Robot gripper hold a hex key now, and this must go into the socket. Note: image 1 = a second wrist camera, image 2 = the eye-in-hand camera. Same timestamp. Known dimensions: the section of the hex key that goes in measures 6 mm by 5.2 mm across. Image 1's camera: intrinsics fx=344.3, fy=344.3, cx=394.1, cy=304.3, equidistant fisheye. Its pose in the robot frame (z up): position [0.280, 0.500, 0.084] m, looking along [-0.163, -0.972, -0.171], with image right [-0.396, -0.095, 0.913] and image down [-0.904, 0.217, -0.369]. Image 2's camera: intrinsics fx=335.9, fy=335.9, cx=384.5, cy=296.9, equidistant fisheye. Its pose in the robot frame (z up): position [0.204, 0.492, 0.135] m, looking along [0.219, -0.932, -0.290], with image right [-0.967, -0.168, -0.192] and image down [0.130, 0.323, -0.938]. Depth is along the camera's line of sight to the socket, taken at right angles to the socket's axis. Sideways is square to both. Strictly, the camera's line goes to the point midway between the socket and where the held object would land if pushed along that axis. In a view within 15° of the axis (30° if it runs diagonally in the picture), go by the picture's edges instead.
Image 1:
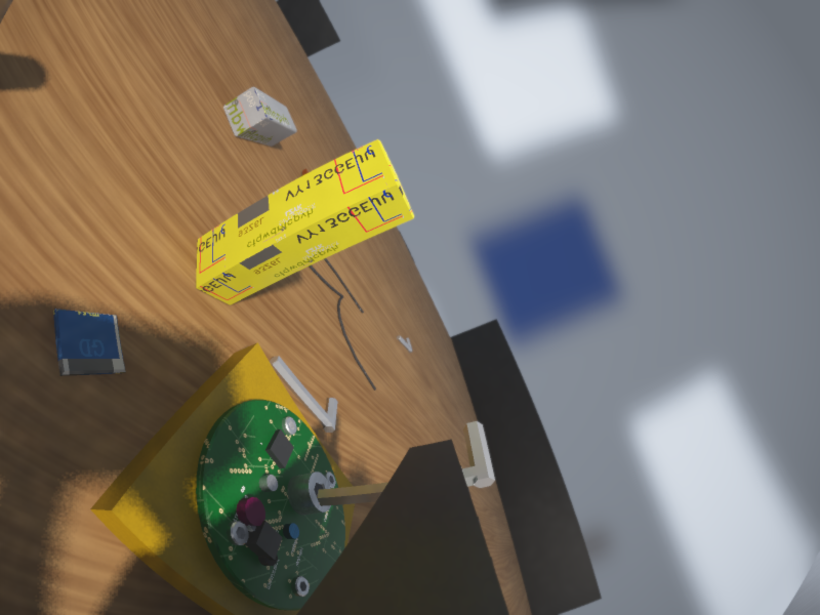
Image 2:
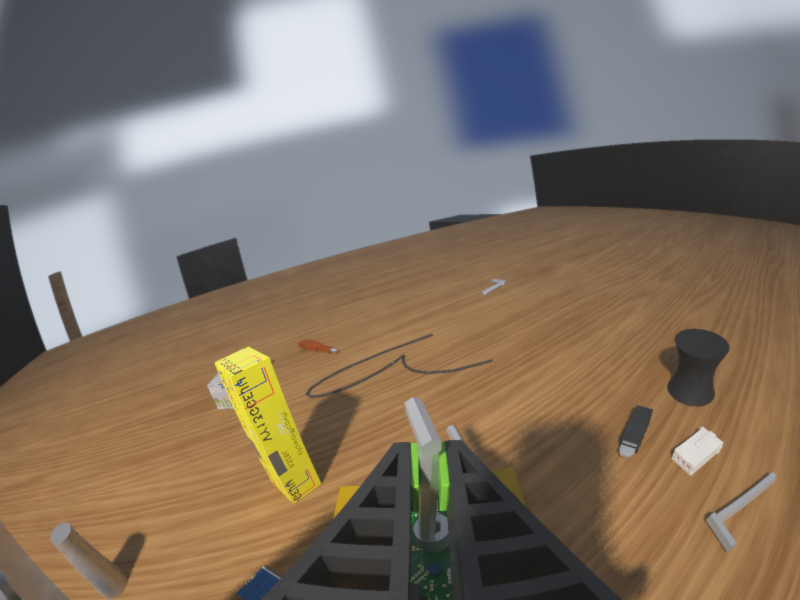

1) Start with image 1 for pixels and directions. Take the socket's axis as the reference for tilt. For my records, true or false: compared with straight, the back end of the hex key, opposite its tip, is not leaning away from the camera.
False
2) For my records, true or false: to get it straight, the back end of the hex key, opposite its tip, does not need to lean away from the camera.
True
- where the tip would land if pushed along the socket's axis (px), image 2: (427, 537)
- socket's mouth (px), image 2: (431, 527)
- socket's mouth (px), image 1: (320, 491)
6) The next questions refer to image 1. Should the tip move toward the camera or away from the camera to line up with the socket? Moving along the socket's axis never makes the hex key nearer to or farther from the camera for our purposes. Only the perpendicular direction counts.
away
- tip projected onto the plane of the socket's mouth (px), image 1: (314, 498)
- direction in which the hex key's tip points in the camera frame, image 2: [0.07, 0.95, 0.31]
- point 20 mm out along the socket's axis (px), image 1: (377, 479)
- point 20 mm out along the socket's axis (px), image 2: (425, 496)
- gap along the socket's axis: 2.2 mm
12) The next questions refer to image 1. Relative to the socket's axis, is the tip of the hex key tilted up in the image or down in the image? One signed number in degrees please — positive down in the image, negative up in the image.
-6
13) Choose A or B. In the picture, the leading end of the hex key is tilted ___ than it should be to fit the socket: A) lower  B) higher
B
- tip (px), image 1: (320, 497)
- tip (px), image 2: (426, 534)
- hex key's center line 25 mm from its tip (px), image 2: (427, 493)
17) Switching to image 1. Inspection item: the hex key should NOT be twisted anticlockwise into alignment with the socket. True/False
True
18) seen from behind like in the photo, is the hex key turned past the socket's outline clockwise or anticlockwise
anticlockwise
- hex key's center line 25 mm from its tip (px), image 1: (400, 489)
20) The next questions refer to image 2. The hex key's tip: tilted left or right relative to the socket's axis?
left
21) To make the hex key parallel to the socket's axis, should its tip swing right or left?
right
